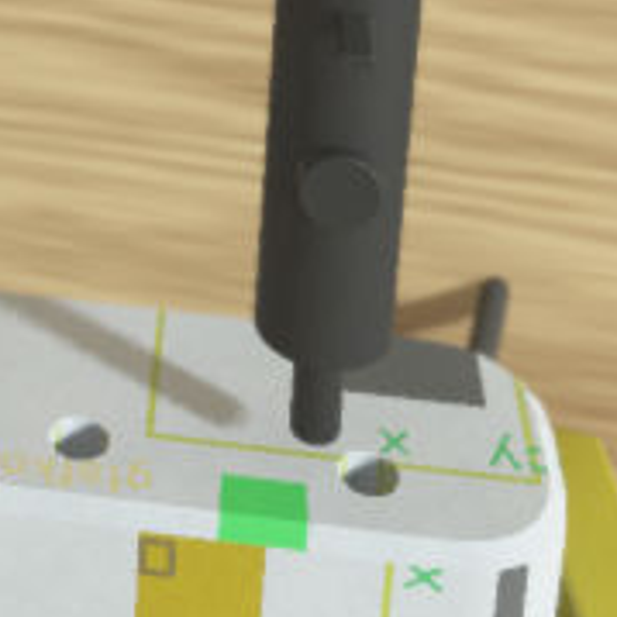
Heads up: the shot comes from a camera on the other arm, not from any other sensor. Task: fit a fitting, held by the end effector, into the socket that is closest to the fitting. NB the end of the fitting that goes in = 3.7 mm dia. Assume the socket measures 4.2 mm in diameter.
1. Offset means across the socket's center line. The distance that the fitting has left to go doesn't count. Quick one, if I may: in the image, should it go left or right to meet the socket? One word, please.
right
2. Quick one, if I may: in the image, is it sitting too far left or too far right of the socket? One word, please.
left
